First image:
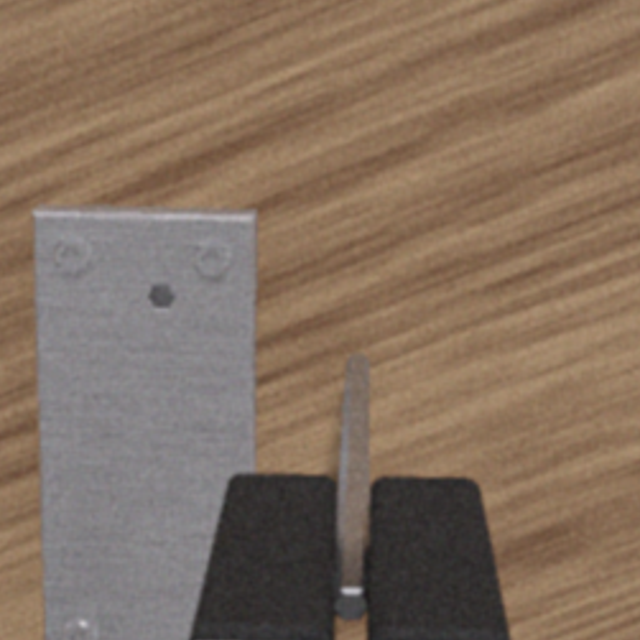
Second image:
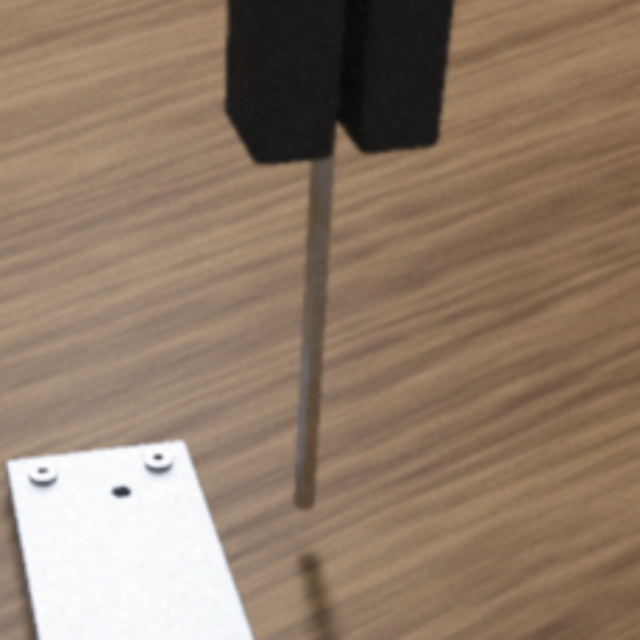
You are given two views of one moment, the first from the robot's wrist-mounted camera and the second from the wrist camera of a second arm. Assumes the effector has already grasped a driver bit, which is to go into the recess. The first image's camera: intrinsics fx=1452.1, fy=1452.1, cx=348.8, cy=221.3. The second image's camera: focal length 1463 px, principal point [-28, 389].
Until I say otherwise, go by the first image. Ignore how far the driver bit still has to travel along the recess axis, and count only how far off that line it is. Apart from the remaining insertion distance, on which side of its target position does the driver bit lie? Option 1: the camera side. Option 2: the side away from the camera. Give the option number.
2
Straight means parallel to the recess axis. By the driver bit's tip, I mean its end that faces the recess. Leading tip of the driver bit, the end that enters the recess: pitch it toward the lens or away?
Toward the lens
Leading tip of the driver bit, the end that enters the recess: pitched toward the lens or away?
Away
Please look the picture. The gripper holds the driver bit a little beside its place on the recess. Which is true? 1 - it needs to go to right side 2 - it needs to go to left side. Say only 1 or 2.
2
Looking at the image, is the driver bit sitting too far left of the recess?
No
